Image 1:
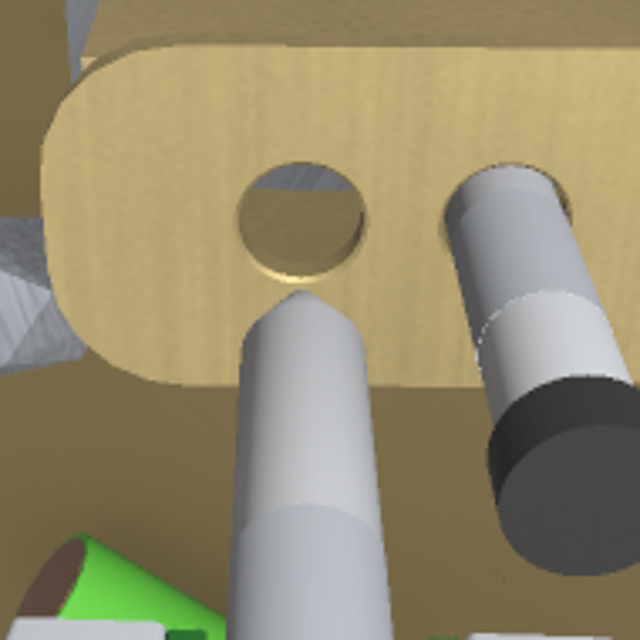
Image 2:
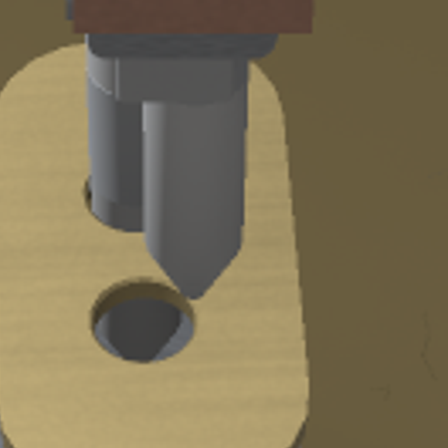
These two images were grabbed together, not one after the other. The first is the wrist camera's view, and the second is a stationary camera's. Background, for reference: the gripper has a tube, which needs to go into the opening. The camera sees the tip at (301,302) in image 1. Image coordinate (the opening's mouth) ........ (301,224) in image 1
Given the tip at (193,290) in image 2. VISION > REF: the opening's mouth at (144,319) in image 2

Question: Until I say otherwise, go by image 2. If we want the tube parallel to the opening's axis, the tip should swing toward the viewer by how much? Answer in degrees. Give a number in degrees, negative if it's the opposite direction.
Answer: 0
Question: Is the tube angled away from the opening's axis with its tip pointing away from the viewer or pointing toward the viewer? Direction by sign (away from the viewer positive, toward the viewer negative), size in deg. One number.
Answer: 0
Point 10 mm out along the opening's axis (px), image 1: (303,284)
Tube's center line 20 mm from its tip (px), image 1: (305,449)
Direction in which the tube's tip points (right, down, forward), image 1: [-0.01, -0.53, 0.85]
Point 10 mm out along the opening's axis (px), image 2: (143,255)
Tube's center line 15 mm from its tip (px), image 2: (194,190)
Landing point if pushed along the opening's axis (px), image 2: (192,317)
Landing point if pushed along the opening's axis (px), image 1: (300,276)
